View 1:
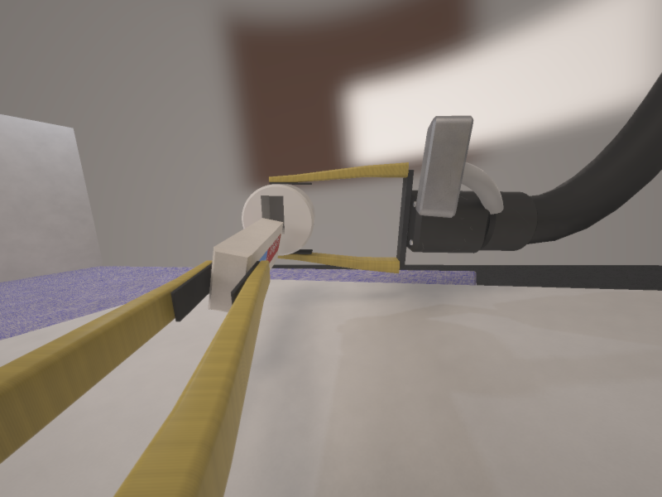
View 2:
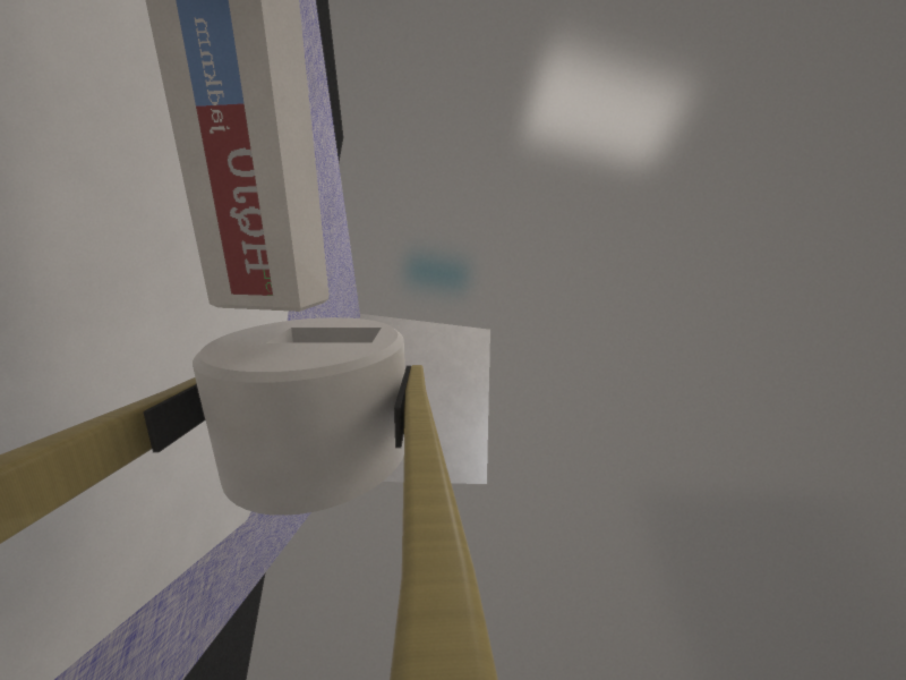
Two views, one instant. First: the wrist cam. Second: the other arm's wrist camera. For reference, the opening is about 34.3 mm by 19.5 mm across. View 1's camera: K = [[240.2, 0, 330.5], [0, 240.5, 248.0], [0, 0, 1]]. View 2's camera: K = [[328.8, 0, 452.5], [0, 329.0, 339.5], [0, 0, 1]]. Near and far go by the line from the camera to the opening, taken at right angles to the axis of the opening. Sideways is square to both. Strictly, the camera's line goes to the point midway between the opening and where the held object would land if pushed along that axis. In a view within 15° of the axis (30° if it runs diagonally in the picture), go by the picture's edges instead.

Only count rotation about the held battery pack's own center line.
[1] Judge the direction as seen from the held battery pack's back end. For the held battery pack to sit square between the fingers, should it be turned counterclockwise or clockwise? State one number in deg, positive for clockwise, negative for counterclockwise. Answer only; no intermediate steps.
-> -11
